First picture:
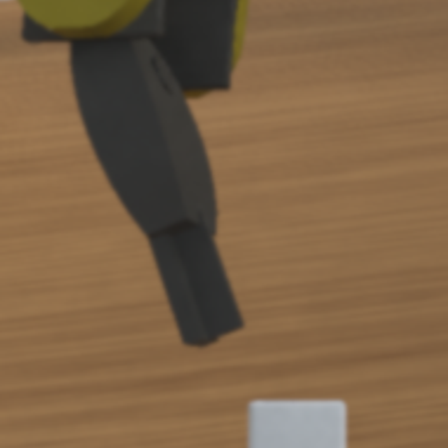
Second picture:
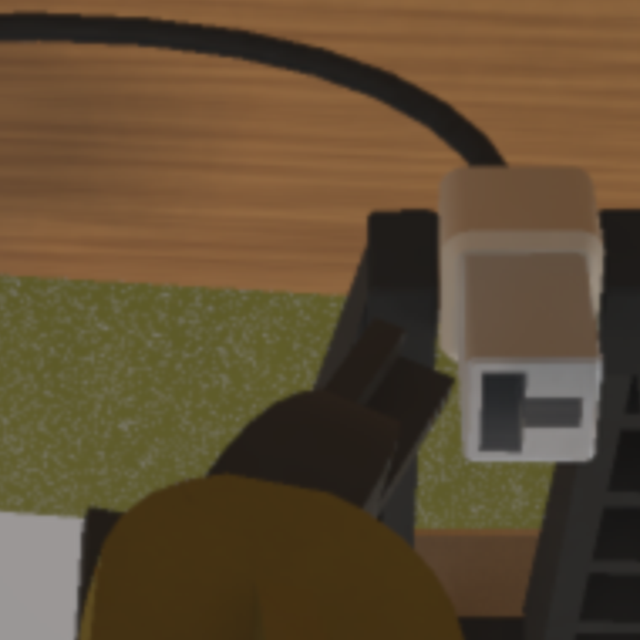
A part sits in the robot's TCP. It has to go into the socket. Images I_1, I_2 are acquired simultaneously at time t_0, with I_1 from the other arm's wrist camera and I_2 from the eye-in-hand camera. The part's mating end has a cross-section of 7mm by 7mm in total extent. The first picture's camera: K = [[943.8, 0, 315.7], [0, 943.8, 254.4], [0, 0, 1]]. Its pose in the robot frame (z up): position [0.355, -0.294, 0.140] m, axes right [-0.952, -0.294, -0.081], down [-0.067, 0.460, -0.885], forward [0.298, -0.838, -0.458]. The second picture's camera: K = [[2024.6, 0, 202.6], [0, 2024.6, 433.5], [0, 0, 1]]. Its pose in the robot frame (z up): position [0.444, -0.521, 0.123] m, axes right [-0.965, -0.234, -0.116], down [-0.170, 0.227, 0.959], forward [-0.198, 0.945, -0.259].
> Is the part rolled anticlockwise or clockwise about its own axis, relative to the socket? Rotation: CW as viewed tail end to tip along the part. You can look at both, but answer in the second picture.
Clockwise

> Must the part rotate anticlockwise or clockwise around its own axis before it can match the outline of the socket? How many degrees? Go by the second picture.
13 deg anticlockwise

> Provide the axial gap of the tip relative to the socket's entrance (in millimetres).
8.0

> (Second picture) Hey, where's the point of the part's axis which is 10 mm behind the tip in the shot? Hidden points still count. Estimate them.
[361, 442]

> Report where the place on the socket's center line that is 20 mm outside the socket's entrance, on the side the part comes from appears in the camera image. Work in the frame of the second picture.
[548, 584]

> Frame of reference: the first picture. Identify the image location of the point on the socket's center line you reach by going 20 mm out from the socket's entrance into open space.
[297, 227]

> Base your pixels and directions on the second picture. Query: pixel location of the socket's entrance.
[531, 413]

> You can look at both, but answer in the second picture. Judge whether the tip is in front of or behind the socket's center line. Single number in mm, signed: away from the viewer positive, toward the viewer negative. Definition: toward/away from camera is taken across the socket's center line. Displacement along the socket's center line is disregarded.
-10.9

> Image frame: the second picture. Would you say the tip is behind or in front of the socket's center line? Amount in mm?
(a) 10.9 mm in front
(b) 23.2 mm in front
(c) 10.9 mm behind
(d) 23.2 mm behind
a

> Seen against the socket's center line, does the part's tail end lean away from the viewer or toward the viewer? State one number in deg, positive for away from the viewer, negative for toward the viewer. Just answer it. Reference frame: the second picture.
-6

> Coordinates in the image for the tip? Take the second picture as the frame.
[408, 370]

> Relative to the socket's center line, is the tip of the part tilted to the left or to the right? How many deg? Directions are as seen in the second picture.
20 deg right

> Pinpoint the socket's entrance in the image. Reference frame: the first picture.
[297, 401]

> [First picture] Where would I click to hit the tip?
[217, 336]

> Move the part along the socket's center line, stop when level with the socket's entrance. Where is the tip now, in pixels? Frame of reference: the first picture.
[217, 401]

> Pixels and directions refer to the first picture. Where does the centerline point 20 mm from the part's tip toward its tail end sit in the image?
[167, 192]

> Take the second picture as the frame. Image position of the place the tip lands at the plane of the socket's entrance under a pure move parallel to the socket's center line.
[407, 308]
